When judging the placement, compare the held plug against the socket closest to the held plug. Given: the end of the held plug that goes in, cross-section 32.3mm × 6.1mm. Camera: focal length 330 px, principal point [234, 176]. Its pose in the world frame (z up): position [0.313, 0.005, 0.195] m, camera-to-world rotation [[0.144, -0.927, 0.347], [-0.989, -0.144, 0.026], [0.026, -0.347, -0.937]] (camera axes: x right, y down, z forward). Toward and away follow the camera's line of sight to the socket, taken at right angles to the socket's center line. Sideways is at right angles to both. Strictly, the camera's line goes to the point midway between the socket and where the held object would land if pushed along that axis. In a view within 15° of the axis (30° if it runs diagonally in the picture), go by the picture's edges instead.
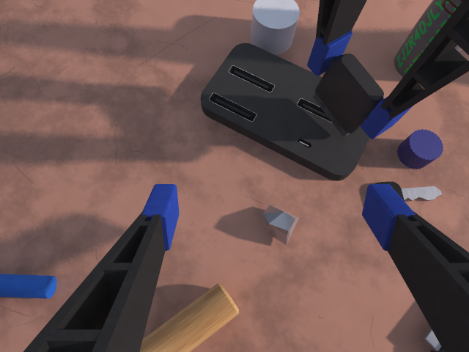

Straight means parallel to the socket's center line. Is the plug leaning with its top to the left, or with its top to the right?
Top to the right
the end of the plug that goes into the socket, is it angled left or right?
left
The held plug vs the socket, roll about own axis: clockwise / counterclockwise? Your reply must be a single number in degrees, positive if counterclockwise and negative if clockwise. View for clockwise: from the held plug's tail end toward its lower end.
-26.7
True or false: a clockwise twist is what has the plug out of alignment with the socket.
True
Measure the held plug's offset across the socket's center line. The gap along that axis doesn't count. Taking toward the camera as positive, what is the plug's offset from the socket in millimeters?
2.6 mm
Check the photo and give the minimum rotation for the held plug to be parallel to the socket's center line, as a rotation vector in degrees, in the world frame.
[-3, 5, 0]
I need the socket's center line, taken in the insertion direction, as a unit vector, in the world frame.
[0.00, 0.00, -1.00]
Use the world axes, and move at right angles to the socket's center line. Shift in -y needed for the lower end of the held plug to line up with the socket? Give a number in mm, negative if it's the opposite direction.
-4.9
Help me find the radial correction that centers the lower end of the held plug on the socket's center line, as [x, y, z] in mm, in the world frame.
[4.7, 4.9, 0.0]
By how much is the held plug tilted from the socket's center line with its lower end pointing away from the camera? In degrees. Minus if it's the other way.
3.3
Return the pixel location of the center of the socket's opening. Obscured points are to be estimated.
[321, 112]
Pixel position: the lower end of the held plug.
[331, 114]
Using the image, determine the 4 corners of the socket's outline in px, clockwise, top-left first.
[300, 98], [346, 119], [342, 127], [296, 105]
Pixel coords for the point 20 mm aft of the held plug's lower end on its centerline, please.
[343, 99]
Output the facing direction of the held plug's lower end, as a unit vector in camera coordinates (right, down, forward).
[-0.07, 0.26, 0.96]
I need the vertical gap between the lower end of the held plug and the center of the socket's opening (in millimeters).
6.3
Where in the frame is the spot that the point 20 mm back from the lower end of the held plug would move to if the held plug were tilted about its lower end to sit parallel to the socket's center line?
[341, 96]
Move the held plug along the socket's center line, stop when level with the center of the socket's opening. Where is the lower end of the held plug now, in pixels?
[328, 119]
